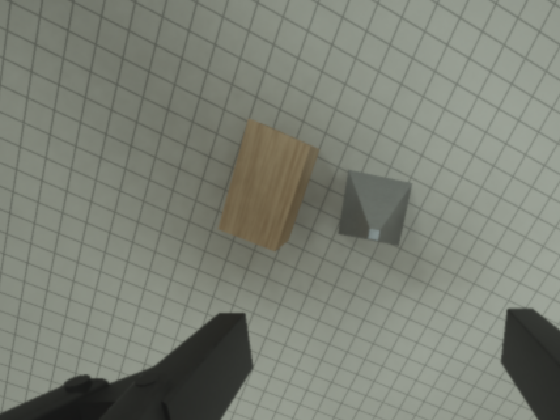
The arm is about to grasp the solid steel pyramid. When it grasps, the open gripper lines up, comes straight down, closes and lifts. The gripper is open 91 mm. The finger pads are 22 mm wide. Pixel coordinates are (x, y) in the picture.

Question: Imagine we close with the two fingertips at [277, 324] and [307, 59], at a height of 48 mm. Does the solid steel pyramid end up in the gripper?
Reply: No.
